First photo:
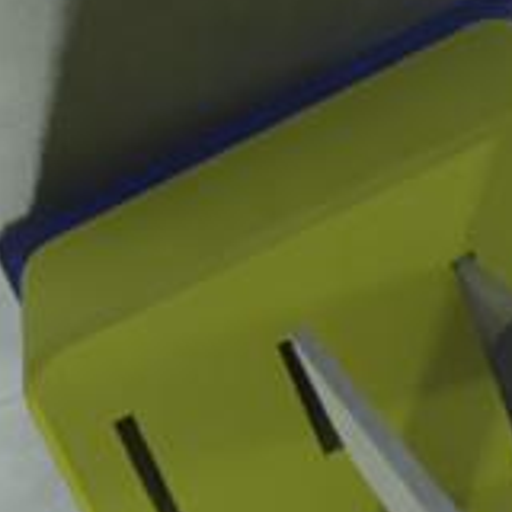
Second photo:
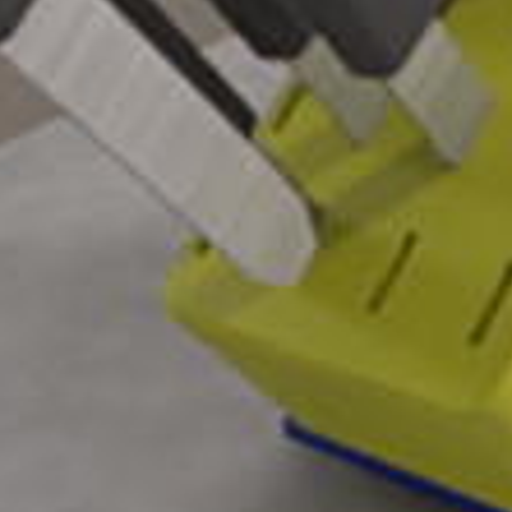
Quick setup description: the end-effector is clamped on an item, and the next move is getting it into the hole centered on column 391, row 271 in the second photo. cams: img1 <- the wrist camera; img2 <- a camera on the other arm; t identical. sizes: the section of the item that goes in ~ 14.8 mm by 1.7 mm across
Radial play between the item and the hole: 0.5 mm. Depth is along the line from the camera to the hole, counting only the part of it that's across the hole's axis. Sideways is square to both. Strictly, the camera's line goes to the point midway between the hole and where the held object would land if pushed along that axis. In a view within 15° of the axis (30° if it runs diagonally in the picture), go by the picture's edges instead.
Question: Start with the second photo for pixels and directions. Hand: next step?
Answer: Twist the item 3° clockwise, as seen from its rear end. Move the item 9.5 mm to the right and 3.7 mm further from the camera. Then guide it straight in.
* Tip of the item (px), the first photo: (310, 370)
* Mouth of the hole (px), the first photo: (311, 396)
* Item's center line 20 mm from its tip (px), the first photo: (356, 429)
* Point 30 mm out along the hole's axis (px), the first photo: (365, 488)
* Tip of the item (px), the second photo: (303, 265)
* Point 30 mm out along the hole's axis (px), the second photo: (302, 174)
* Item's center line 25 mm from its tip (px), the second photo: (212, 178)
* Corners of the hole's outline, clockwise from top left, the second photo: (407, 230), (419, 234), (375, 313), (363, 309)
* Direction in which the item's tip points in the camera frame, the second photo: [0.44, 0.42, 0.79]
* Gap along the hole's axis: 19.3 mm
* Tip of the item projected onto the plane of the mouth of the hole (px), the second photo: (362, 323)
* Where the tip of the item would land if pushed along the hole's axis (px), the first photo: (280, 321)
